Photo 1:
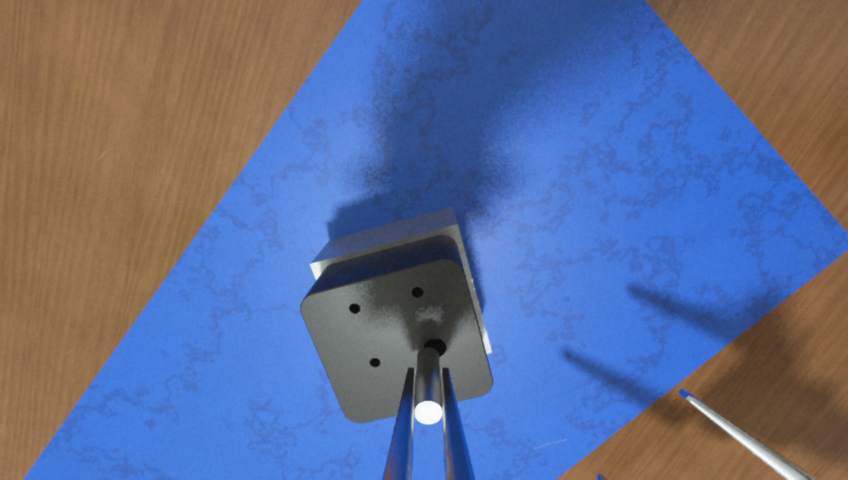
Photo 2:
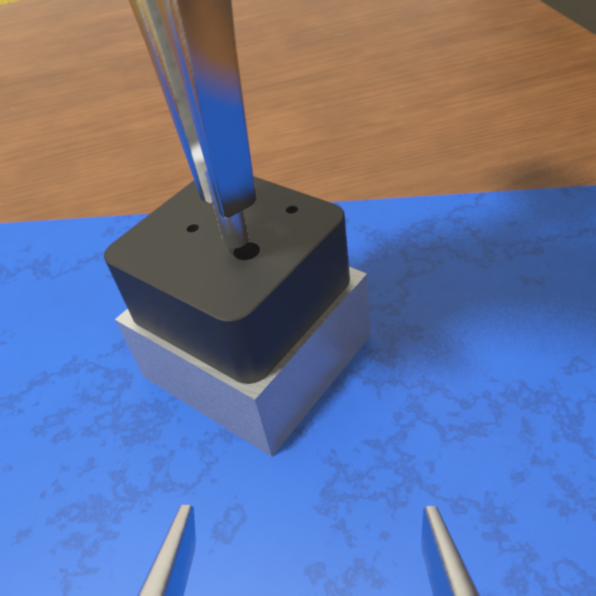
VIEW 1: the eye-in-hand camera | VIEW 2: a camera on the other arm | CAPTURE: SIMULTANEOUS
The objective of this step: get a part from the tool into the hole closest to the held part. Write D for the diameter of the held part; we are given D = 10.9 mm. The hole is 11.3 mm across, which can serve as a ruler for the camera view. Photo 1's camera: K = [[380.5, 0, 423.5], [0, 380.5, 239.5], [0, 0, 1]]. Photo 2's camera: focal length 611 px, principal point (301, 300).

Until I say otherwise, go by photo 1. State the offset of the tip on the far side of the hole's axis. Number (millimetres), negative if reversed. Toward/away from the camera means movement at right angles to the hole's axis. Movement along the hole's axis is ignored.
2

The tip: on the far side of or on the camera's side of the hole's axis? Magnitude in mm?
2 mm to the far side
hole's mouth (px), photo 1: (435, 348)
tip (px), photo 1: (428, 357)
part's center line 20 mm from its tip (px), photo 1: (428, 384)
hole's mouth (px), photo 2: (246, 251)
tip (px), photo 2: (236, 239)
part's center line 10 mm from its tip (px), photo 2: (231, 220)
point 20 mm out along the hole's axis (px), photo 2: (237, 212)
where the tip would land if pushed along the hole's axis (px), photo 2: (238, 249)
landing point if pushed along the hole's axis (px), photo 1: (428, 351)

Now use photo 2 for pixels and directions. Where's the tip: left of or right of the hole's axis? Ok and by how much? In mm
3 mm left

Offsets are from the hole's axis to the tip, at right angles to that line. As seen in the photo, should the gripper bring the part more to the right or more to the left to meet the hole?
It should bring it more to the right.
